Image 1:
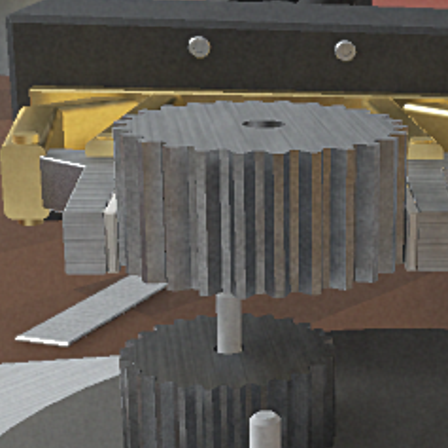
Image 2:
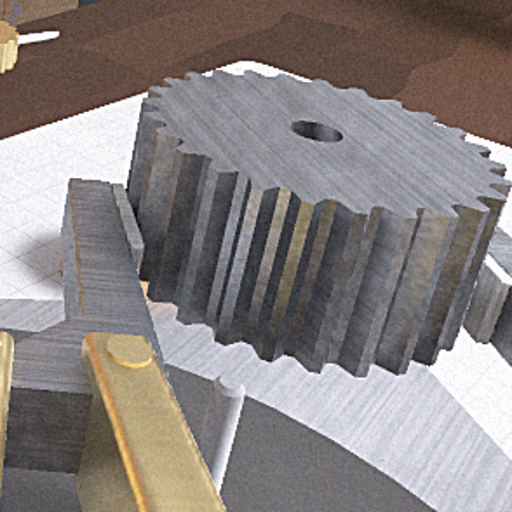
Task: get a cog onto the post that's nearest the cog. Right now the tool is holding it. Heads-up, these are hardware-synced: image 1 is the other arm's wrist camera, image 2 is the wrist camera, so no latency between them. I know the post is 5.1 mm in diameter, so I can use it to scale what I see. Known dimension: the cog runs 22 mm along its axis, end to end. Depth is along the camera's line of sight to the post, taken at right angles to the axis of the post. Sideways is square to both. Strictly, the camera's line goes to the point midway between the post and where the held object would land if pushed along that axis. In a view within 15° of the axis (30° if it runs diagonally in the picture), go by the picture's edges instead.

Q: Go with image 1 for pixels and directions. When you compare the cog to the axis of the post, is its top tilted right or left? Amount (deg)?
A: 0.0°

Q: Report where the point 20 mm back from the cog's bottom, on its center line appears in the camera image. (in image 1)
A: [264, 134]

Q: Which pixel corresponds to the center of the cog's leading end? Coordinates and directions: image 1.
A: [265, 253]

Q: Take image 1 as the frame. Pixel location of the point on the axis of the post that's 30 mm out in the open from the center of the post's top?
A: [262, 240]

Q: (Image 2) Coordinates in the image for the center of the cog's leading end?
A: [279, 269]

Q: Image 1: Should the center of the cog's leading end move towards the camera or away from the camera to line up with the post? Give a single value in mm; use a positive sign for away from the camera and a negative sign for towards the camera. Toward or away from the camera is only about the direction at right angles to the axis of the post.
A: -7.2

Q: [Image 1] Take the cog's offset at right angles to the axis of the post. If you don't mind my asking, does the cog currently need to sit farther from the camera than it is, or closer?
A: closer

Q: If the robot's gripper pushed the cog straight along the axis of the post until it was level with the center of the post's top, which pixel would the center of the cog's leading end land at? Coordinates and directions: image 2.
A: [241, 413]

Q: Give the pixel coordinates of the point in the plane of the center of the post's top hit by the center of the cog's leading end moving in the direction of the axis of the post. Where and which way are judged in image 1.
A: [267, 397]

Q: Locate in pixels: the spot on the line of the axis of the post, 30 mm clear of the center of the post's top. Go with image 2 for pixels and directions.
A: [272, 218]

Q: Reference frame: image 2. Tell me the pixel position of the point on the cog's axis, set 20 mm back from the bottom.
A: [312, 142]

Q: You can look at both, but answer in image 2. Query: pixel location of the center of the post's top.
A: [230, 382]

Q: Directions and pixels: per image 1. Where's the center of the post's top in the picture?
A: [265, 414]
